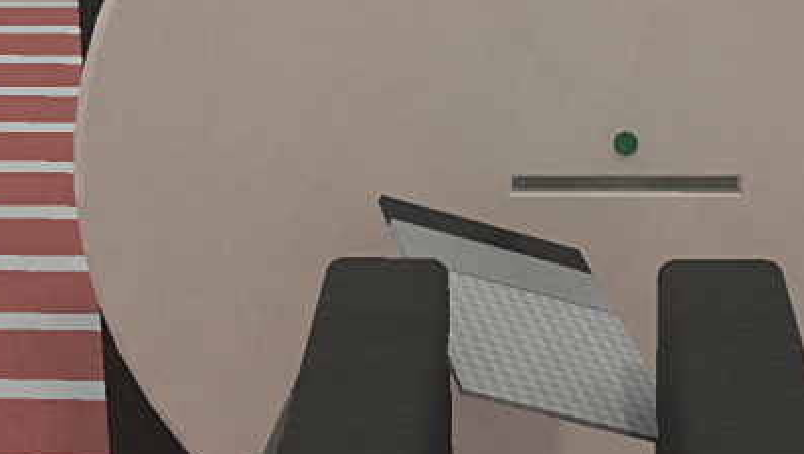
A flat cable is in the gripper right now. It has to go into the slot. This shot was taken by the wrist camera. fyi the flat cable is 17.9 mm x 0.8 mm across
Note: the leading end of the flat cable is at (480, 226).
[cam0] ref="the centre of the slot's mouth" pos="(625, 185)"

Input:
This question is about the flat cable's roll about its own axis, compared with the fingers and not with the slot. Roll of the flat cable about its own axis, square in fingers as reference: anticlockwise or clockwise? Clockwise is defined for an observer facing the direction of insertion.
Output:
clockwise

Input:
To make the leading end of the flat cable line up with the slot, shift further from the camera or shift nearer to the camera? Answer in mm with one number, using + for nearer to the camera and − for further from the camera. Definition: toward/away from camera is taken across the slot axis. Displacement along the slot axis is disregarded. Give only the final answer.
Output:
2.0

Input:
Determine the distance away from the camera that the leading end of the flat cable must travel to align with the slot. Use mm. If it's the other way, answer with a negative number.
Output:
-2.0

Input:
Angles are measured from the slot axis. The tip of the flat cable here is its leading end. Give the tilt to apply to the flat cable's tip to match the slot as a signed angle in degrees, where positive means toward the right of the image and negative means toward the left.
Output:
+16°

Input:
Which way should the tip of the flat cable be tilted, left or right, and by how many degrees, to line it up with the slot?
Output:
Right, 16 degrees

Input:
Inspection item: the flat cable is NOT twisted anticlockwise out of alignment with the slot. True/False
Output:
True

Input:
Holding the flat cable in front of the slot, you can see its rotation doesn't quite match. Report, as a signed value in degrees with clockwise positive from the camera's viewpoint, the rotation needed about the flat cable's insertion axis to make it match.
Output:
-24 degrees

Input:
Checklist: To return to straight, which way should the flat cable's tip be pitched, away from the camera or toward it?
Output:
The tip should be pitched 7° away from the camera.

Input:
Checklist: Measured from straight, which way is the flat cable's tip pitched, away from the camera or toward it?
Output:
The tip is pitched 7° toward the camera.
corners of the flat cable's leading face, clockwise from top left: (381, 194), (578, 249), (574, 257), (378, 202)
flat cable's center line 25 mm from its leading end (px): (569, 402)
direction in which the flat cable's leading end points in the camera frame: [-0.22, -0.37, 0.90]
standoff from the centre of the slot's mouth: 3.8 mm
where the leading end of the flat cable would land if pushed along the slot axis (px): (481, 208)
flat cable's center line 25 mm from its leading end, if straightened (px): (467, 369)
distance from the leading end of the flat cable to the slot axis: 11.9 mm
